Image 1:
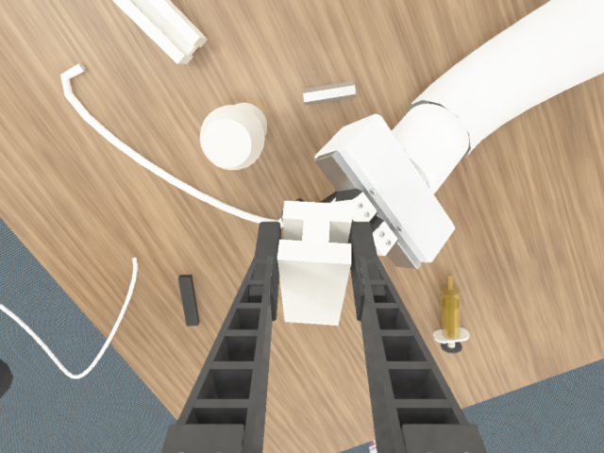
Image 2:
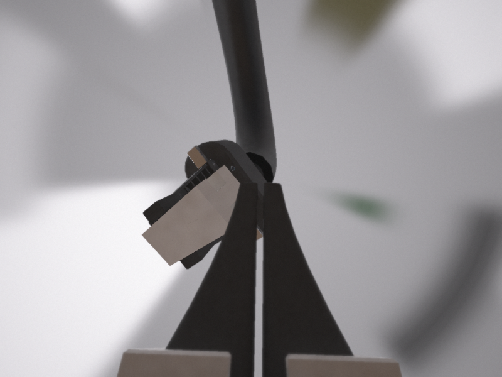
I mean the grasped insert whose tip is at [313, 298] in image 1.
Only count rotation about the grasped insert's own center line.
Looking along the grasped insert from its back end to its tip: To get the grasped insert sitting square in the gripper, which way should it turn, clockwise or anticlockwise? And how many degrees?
Anticlockwise, 4 deg
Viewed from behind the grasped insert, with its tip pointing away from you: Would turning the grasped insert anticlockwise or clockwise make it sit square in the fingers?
Anticlockwise
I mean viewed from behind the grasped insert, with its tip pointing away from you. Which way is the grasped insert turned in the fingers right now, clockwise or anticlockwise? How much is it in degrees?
Clockwise, 4 deg
